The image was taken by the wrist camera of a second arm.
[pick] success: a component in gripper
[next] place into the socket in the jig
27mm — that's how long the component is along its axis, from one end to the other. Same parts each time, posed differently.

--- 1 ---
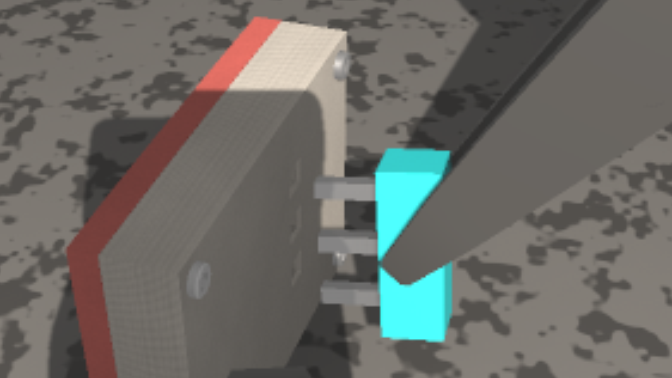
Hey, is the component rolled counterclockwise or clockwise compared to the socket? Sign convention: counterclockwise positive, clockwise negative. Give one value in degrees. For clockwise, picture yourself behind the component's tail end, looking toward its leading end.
-12

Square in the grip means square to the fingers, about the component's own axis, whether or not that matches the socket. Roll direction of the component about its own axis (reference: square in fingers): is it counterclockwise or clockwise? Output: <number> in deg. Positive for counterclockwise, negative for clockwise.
-6

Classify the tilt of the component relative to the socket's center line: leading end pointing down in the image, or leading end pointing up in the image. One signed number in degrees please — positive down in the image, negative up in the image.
+10

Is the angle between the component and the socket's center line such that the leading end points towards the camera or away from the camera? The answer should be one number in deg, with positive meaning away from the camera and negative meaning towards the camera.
-2
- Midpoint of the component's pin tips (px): (319, 240)

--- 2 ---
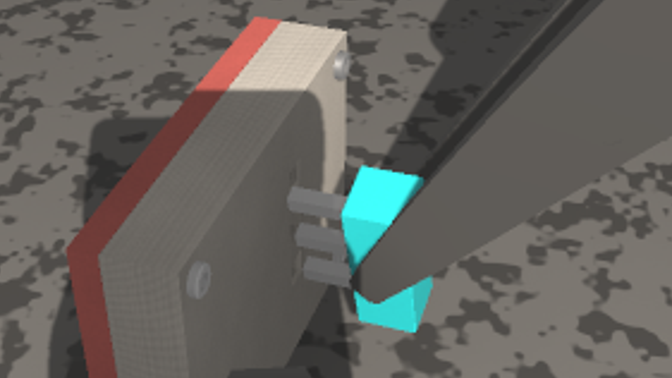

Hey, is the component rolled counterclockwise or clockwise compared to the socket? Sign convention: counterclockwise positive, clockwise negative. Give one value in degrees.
+16

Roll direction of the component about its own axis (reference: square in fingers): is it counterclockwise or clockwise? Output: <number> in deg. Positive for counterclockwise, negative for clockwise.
+16

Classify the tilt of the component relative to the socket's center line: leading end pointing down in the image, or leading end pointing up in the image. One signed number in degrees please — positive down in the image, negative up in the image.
+1

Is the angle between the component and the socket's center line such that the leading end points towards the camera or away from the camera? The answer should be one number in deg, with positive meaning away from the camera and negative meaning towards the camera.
+2
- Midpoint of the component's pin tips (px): (298, 234)

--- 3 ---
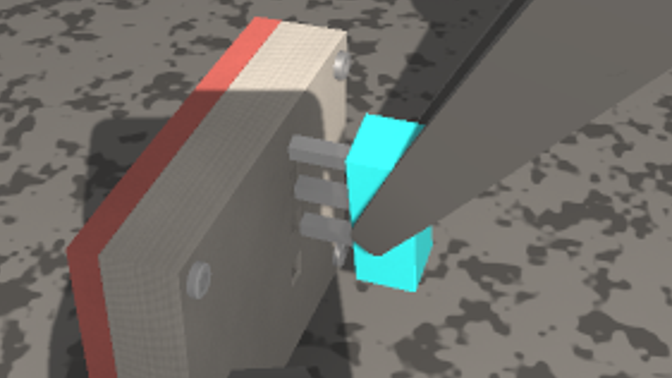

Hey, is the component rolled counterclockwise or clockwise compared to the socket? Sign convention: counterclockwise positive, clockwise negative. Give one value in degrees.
+14

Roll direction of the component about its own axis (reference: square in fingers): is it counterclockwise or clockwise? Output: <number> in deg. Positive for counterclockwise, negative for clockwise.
+14

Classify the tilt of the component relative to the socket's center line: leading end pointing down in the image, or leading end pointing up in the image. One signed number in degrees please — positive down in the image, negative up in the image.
0

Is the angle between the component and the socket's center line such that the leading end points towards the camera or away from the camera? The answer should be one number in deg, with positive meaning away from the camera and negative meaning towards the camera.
0
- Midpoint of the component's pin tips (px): (297, 186)
